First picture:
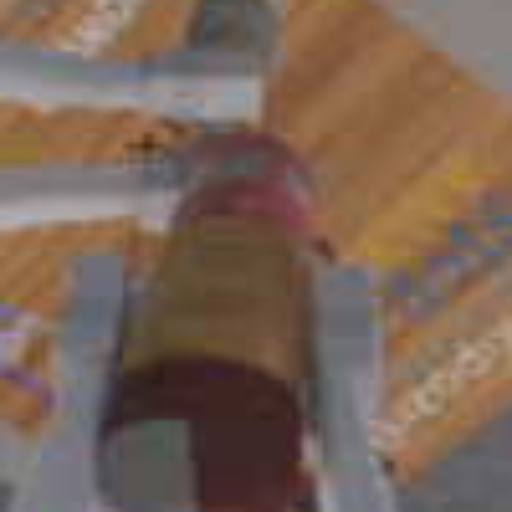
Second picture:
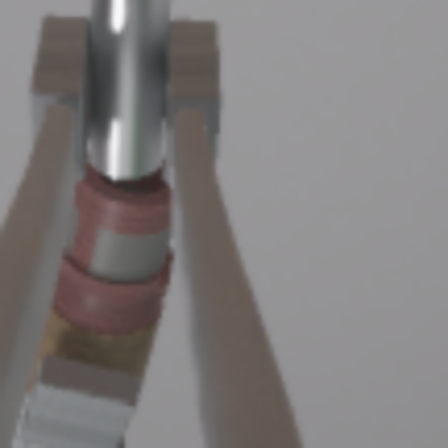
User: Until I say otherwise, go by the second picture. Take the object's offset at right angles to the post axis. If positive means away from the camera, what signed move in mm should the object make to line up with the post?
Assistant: -5.1 mm
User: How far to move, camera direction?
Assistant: 5.1 mm toward the camera.
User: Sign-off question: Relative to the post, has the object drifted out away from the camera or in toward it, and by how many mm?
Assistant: Out away from the camera, 5.1 mm
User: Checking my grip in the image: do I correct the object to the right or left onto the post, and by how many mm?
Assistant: Left, 1.0 mm
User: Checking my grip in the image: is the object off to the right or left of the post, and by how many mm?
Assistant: Right, 1.0 mm
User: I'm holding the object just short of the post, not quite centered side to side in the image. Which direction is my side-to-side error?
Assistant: Rightward.
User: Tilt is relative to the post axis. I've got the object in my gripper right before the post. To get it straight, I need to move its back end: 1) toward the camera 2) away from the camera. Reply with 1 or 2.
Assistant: 2
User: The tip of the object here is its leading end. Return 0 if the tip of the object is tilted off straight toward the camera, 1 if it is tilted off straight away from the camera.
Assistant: 1
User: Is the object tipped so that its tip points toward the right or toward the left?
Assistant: Its tip points toward the right.
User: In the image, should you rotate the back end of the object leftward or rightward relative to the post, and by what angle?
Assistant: Rightward, 9°
